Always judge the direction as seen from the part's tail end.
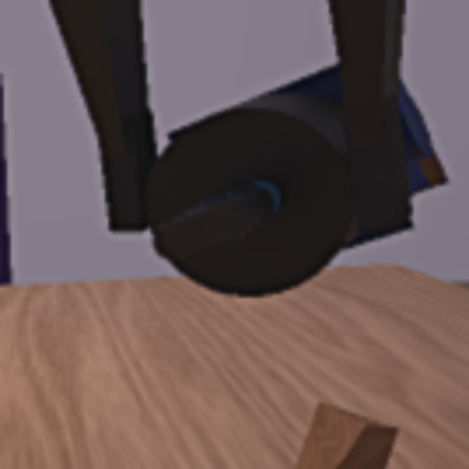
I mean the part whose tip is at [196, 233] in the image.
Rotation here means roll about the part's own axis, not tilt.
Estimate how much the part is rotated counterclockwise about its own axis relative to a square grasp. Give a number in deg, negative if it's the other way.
-17

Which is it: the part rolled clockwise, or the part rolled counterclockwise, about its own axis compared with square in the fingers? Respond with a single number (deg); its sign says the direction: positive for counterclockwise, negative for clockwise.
-17
